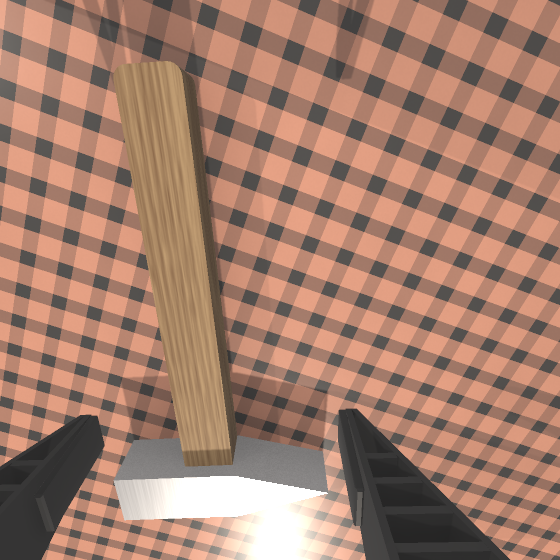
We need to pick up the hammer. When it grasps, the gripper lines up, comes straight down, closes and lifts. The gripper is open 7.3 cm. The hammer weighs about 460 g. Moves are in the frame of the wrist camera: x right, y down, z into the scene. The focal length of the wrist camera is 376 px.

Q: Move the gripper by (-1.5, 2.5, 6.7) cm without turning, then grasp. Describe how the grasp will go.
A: It's held firmly, and lifts cleanly.

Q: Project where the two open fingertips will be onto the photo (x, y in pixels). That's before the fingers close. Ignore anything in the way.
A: (135, 425) and (284, 422)

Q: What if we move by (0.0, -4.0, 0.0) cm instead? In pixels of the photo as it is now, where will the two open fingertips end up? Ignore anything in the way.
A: (101, 301) and (338, 295)

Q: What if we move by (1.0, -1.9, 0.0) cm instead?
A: (132, 368) and (369, 362)

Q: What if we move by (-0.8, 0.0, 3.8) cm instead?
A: (127, 393) and (304, 389)

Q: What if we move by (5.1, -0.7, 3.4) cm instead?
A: (269, 379) and (453, 374)

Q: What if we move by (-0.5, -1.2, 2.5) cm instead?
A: (120, 373) and (315, 368)

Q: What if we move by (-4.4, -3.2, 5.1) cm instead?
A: (56, 312) and (219, 307)

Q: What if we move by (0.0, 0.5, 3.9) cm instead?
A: (146, 405) and (323, 401)
